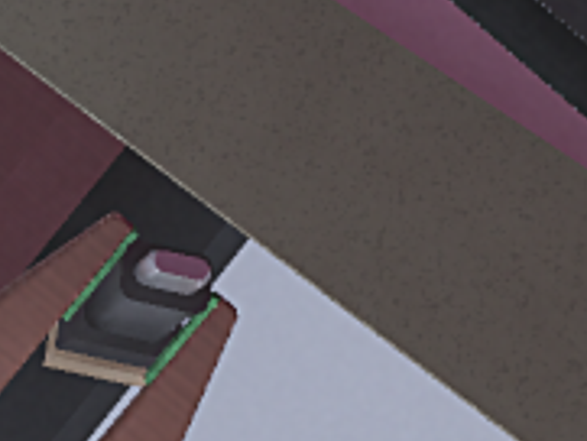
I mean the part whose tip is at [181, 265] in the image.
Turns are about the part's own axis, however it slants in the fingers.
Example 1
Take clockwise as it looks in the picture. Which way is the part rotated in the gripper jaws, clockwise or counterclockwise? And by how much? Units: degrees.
counterclockwise, 26°
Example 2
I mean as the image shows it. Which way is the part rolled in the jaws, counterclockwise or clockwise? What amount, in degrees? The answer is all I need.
counterclockwise, 26°
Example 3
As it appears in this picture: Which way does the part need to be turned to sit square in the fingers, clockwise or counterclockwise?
clockwise
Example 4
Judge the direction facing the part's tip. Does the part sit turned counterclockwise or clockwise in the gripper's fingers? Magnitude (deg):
counterclockwise, 26°
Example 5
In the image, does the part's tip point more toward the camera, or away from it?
toward
